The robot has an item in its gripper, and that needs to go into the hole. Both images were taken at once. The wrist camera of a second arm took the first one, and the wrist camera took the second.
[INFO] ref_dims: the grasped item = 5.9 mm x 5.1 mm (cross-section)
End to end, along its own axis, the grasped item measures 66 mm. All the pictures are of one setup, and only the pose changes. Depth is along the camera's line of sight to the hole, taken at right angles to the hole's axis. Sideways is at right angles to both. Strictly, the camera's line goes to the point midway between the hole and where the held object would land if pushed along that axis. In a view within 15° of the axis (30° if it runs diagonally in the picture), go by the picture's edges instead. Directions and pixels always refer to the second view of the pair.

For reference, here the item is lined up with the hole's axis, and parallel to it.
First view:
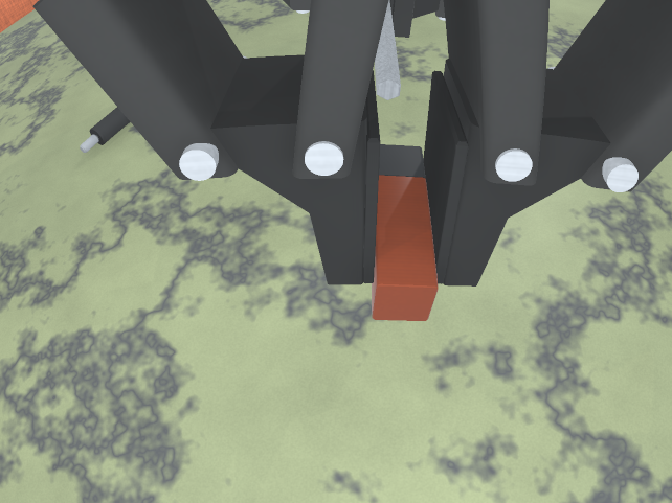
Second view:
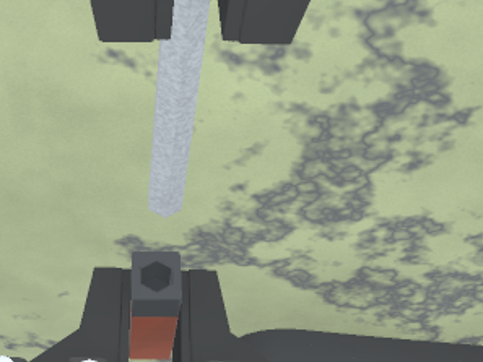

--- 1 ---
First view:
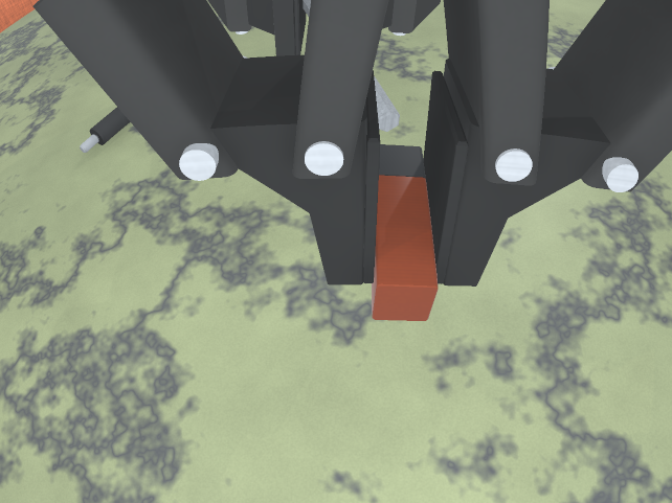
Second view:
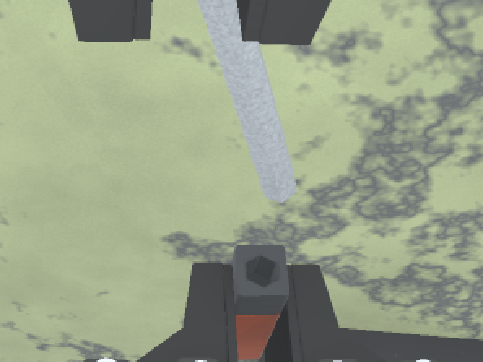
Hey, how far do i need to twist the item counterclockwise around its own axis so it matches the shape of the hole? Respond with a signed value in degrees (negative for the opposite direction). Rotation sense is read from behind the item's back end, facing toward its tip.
0
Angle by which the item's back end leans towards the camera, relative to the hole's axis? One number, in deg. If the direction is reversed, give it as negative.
9
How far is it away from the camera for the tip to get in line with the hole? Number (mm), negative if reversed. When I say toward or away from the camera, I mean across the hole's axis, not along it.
-4.4
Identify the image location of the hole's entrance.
(262, 270)

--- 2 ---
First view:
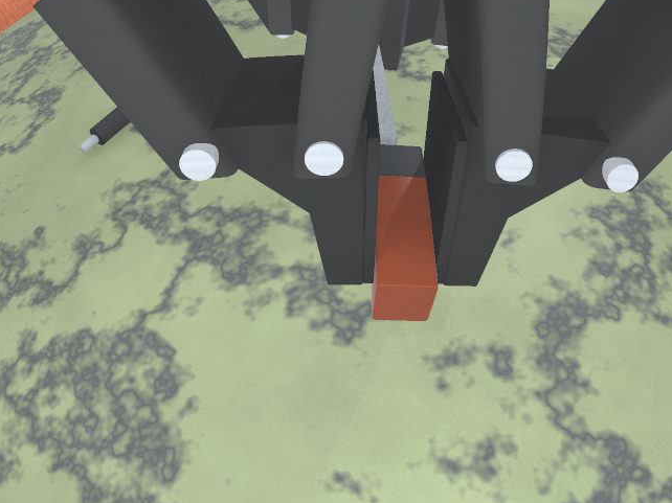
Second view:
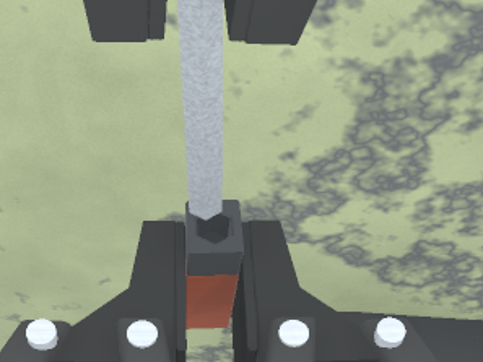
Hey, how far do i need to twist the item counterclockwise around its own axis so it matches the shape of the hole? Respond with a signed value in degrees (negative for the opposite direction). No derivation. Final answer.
2
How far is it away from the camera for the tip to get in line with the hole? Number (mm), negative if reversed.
-0.1
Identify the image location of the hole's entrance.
(214, 225)
